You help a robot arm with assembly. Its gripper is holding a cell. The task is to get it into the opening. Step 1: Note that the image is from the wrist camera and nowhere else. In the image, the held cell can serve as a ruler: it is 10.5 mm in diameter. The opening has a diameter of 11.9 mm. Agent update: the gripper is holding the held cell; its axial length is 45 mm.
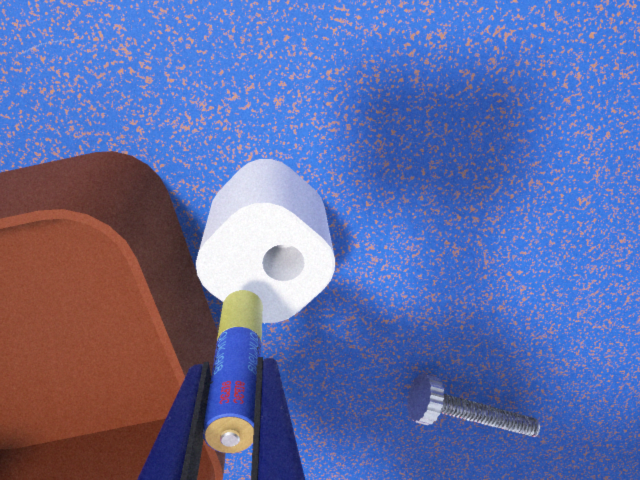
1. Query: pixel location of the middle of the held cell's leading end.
[242, 306]
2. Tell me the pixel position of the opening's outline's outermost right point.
[304, 263]
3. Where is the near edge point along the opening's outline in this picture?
[284, 244]
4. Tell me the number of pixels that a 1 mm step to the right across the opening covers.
3.6
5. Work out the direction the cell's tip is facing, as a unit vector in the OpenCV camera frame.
[-0.07, -0.45, 0.89]
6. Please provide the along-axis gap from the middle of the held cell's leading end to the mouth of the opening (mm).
12.0
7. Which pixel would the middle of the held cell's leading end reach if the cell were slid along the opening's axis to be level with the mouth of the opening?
[245, 282]
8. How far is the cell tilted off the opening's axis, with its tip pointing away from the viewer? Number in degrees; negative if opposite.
0
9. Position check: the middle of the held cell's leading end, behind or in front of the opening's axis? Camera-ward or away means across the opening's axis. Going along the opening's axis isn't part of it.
Behind
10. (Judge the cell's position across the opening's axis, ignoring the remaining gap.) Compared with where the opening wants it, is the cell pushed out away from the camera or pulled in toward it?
Pushed out
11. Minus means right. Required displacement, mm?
-10.5 mm
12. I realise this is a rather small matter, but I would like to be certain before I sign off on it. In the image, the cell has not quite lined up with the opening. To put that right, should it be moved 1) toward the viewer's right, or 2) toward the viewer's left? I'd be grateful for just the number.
1
